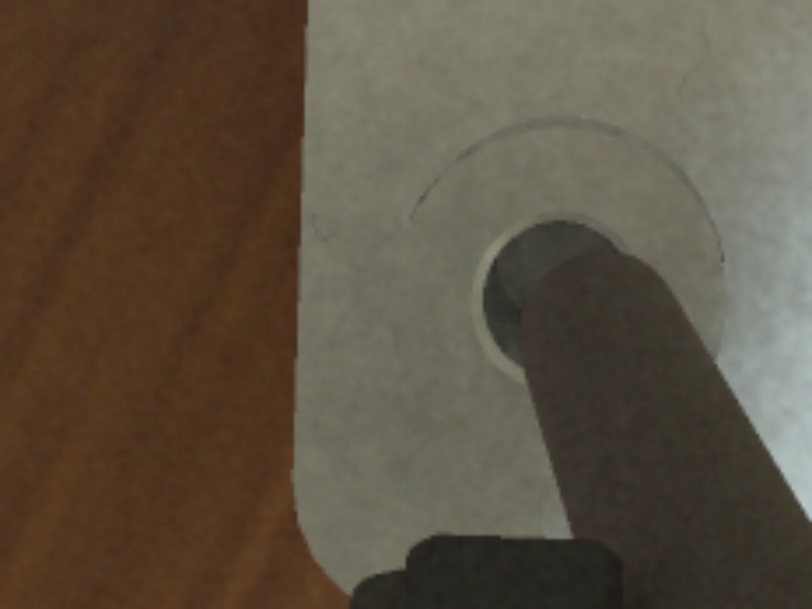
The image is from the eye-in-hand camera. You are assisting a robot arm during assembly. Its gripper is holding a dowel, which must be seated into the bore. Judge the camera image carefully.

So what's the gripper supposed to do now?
Tilt the dowel's back end 6° to the left, pivoting on its leading end. Move the dowel 3 mm to the left and 2 mm toward the bottom of the picture. Then slide it straight in.
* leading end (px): [600, 335]
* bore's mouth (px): [558, 300]
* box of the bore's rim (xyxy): [482, 223, 633, 378]
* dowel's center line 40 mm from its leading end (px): [699, 560]
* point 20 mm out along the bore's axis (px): [545, 377]

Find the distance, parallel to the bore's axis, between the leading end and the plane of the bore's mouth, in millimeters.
Can't tell exactly when looking along the axis: probably 7 to 26 mm. A side view would help.
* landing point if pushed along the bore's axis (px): [607, 258]
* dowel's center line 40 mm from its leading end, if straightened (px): [580, 561]
